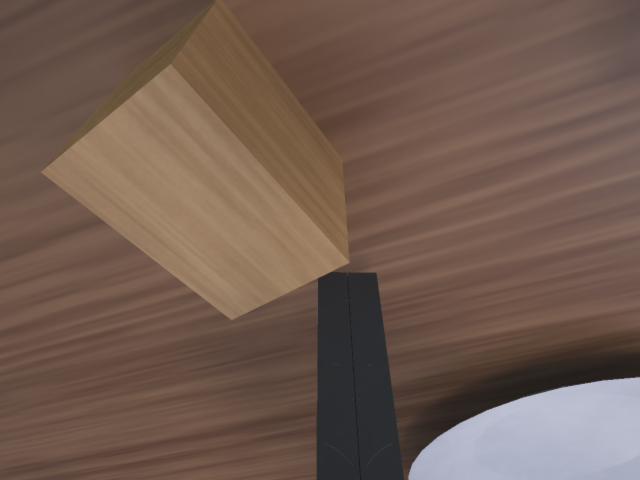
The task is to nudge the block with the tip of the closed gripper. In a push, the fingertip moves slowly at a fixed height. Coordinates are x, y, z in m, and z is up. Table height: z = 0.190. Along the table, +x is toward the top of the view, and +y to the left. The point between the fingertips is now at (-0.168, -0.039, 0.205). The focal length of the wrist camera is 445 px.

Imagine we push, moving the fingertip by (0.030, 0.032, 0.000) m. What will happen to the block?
It slides, and turns clockwise by about 25° (seen from above).

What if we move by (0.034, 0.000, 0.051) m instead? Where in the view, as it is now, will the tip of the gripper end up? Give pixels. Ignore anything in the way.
(366, 360)

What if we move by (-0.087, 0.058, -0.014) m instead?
(214, 390)

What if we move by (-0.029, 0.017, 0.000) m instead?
(295, 338)
